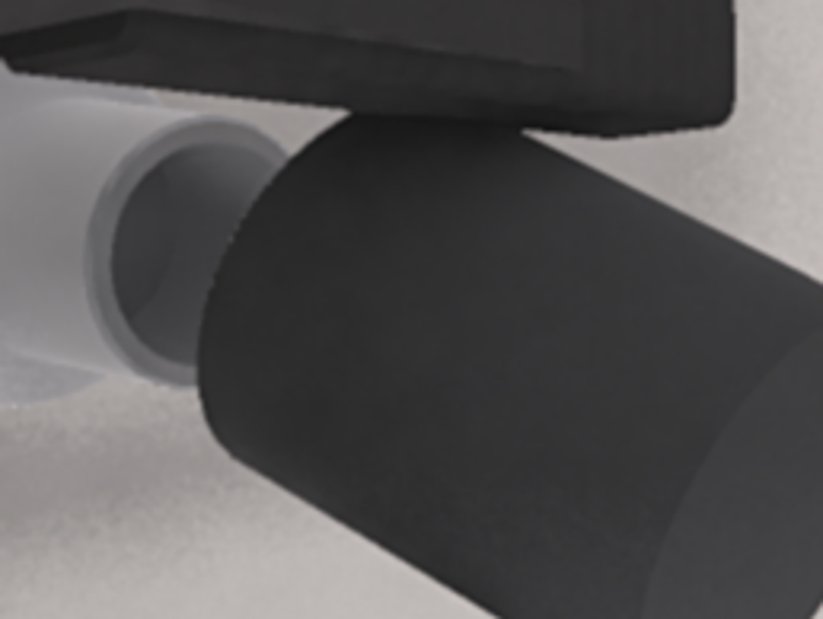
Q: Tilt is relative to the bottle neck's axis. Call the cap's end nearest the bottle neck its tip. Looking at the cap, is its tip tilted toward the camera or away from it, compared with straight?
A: toward
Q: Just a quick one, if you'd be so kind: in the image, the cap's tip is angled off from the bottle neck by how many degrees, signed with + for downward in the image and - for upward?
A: -16°
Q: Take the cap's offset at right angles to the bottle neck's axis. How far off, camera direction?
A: 2.3 mm too close to the camera.
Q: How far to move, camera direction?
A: 2.3 mm away from the camera.
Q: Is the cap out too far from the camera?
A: No
